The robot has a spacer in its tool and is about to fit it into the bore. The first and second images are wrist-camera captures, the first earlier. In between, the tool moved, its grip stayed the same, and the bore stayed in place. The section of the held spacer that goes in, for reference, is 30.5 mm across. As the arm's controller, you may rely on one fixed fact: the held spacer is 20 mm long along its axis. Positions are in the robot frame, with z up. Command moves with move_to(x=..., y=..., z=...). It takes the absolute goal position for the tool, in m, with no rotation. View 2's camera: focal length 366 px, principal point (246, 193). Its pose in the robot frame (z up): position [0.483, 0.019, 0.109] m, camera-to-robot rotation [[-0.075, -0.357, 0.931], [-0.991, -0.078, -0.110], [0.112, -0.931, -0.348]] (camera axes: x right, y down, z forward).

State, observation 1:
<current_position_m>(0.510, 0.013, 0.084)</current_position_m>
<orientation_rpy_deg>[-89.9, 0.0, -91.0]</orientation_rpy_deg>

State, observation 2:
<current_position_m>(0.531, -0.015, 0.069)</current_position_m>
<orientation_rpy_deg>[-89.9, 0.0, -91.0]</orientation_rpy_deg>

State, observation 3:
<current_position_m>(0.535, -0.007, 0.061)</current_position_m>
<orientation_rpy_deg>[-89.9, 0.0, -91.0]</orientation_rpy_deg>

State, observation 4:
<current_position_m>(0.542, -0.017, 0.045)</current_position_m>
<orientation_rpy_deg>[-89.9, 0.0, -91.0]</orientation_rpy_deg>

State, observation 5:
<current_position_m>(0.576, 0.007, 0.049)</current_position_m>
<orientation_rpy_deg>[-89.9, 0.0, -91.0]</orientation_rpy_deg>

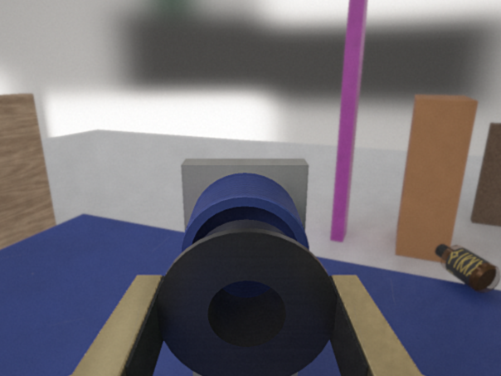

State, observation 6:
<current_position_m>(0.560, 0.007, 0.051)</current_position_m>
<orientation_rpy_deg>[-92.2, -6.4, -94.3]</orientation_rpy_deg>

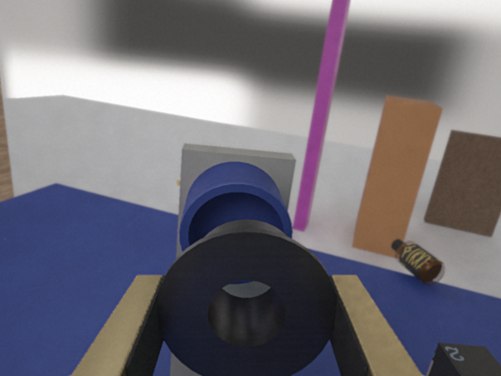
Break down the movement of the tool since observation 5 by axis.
(-0.016, 0.000, 0.002)
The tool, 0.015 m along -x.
move_to(x=0.545, y=0.007, z=0.051)
